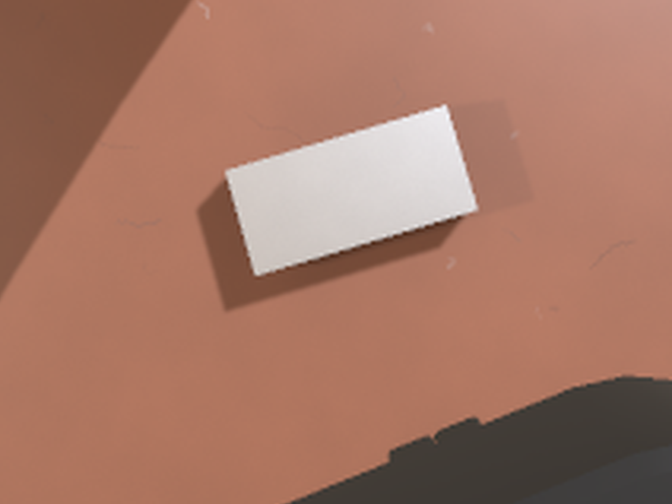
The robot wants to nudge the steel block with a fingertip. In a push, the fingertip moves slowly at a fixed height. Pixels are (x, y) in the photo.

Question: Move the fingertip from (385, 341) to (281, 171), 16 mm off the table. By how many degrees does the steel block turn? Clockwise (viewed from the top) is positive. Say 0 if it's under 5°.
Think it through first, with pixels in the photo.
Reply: In the photo, it goes mostly up.
The center of mass is at (351, 189).
The push's line passes left of the center of mass.
Pushing up, left of the center of mass, turns it clockwise.
Answer: 45
